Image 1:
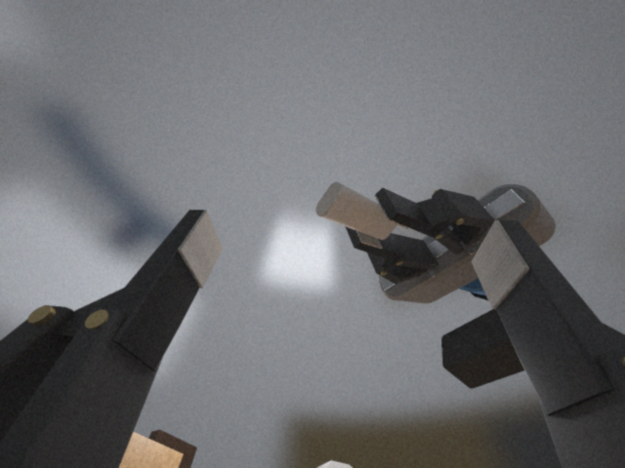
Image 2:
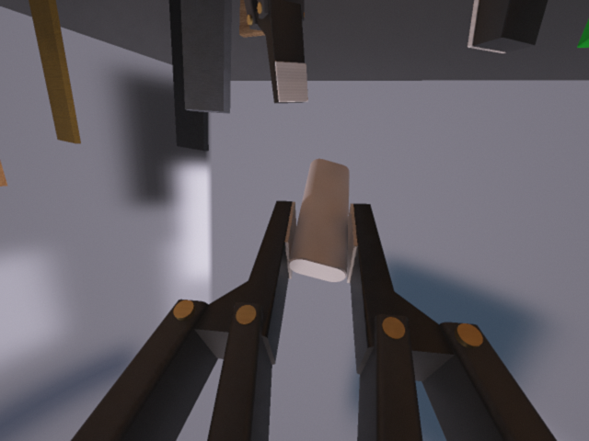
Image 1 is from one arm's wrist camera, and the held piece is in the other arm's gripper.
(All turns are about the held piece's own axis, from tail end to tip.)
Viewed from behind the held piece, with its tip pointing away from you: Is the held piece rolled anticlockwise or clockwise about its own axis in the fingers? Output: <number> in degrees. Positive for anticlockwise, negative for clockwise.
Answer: -15
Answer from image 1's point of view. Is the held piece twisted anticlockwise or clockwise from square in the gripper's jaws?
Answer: anticlockwise
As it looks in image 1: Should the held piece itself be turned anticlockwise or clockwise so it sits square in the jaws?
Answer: clockwise
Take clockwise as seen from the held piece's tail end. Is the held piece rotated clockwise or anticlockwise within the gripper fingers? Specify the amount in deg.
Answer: 15° clockwise
